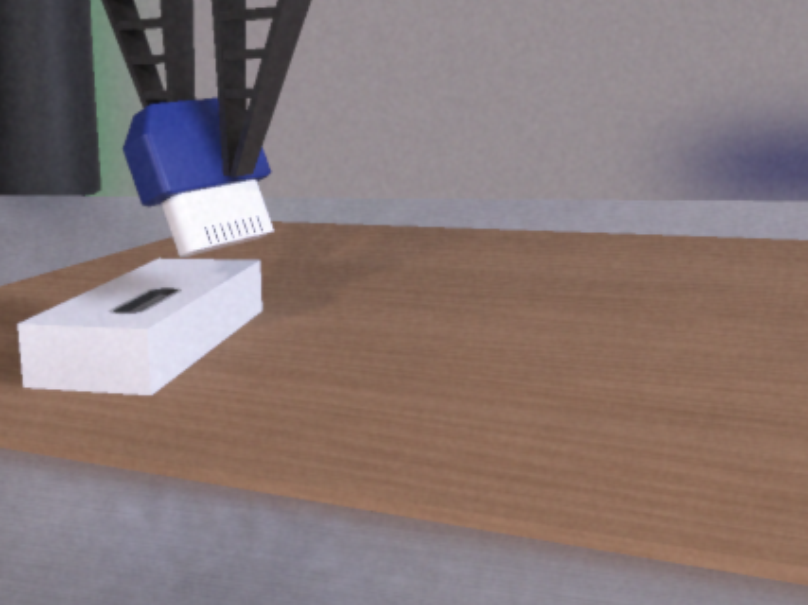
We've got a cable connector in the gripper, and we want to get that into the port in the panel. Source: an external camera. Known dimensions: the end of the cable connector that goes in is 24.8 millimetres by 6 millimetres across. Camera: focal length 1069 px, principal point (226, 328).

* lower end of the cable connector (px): (228, 244)
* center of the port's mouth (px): (146, 300)
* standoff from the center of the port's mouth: 12.4 mm
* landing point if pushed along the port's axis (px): (230, 303)
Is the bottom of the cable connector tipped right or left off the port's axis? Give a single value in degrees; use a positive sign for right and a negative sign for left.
16
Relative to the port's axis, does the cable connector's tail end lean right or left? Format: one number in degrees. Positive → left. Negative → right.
16
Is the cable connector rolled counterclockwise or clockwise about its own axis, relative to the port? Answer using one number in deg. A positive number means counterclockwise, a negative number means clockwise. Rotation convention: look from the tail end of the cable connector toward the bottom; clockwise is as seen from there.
-27
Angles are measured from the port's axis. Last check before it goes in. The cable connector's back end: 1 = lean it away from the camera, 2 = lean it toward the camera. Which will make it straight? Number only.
2
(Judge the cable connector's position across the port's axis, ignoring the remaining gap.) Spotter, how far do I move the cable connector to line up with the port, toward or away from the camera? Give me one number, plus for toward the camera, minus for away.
-7.2 mm
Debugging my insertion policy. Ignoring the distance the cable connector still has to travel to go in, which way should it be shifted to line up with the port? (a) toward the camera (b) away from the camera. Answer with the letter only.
b
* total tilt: 23°
